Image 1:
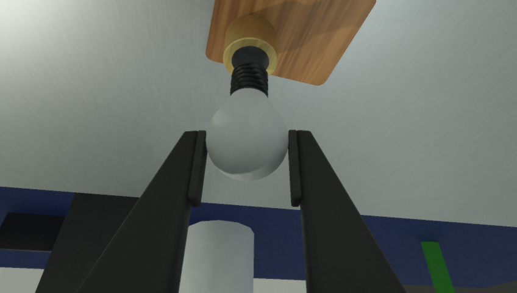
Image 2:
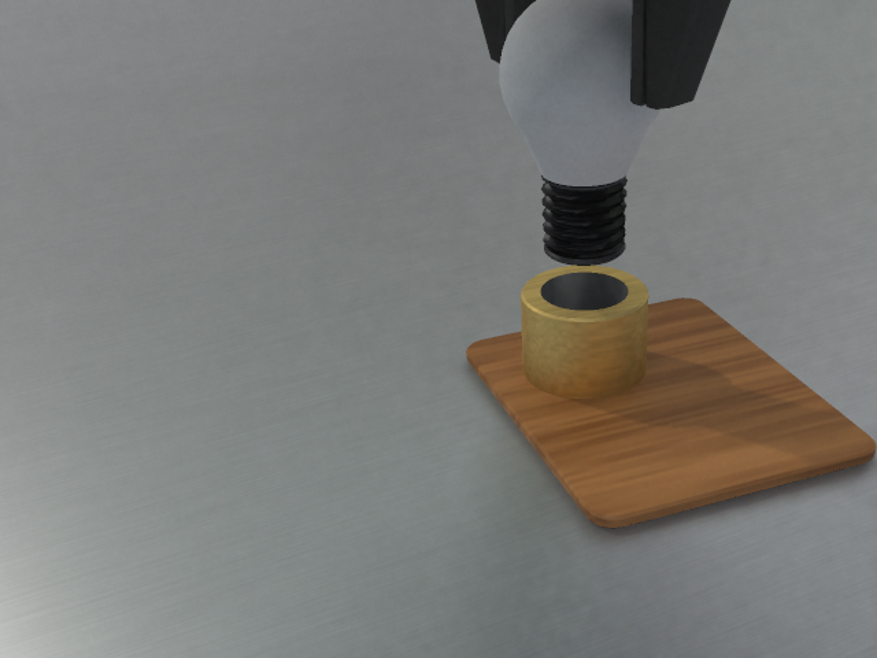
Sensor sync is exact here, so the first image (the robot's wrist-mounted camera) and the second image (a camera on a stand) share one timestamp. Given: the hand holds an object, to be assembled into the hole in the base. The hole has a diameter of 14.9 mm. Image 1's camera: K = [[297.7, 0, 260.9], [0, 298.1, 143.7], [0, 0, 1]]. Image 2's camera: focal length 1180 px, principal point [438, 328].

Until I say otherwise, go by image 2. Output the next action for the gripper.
It's lined up and straight, so slide it straight in.
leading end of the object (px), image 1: [249, 75]
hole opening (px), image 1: [250, 61]
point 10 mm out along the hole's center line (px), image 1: [249, 79]
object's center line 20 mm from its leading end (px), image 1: [248, 115]
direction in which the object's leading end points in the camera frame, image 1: [0.00, -0.82, 0.57]
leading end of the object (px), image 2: [584, 249]
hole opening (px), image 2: [584, 290]
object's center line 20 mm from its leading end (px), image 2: [584, 134]
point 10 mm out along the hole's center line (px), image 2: [584, 236]
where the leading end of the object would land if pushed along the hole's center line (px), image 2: [583, 290]
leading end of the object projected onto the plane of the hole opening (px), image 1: [250, 62]

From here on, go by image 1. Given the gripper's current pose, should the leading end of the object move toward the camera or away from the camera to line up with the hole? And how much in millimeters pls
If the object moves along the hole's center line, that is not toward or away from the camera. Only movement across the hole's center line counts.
0 mm

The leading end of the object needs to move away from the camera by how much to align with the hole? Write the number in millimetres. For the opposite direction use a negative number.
0
